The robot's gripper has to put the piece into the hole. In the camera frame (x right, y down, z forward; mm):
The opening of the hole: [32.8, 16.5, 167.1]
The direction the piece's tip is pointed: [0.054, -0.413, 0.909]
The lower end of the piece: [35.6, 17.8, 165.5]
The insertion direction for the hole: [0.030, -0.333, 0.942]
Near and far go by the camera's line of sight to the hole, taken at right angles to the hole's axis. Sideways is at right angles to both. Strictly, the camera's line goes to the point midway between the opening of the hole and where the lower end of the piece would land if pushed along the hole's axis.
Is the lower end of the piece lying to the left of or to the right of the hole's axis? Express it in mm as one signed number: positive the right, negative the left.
+2.4
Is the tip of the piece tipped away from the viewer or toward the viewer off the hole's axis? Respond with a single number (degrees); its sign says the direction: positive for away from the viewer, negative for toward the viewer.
-4
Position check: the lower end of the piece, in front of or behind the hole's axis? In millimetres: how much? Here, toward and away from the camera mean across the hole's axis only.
1.8 mm behind
